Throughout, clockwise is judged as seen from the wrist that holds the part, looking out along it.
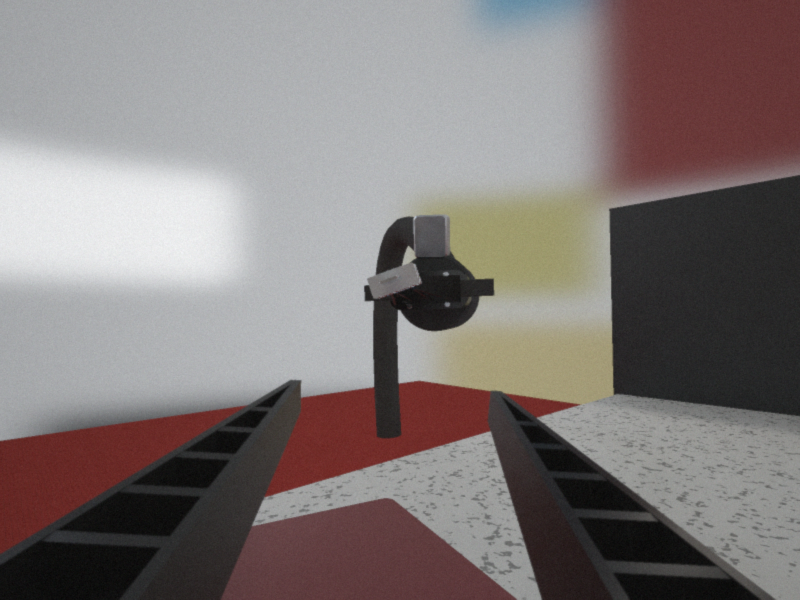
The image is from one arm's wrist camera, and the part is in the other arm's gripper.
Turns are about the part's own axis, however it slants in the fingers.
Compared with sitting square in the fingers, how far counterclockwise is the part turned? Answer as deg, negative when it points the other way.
-16
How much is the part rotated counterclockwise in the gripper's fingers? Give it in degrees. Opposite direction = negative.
-16
